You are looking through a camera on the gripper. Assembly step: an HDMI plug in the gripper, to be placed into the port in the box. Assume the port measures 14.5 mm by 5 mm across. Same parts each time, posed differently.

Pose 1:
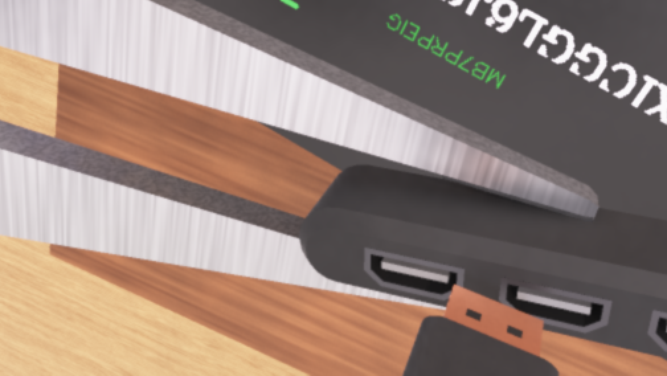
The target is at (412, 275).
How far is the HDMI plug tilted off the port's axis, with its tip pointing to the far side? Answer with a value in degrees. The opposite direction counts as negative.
0.0
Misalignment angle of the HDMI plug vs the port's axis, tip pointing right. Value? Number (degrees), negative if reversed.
0.0

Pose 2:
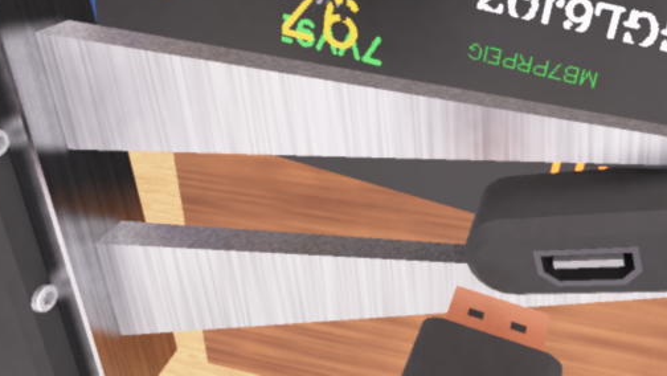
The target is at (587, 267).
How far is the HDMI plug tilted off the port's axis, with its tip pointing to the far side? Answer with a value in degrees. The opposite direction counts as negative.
-1.1
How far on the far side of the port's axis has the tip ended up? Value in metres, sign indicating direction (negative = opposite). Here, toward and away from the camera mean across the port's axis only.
0.001
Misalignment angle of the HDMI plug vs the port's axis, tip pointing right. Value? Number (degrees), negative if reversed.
1.7

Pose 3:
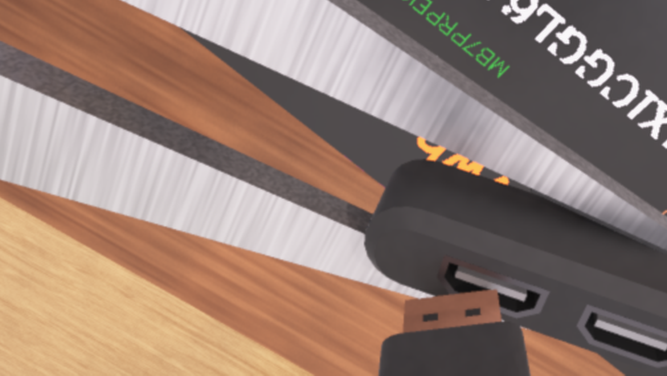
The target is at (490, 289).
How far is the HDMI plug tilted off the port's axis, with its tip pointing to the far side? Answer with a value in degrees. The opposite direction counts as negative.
3.5
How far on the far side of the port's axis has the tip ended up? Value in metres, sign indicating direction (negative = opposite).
0.002
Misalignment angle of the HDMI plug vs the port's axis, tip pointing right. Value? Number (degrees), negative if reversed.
-10.5

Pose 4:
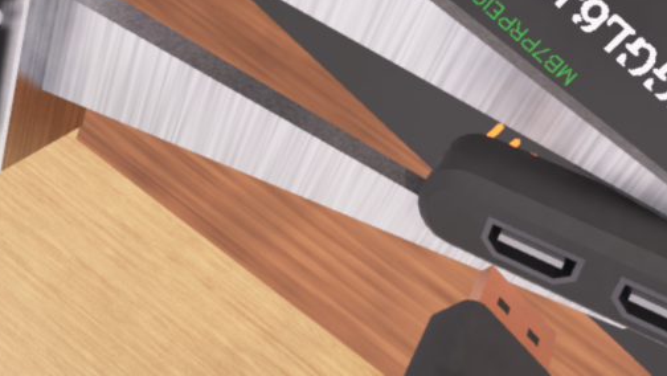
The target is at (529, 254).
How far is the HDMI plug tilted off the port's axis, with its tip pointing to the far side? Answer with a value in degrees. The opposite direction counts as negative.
-6.5
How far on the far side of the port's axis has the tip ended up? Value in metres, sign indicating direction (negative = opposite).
0.000
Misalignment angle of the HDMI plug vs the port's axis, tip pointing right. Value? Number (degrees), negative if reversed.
0.3
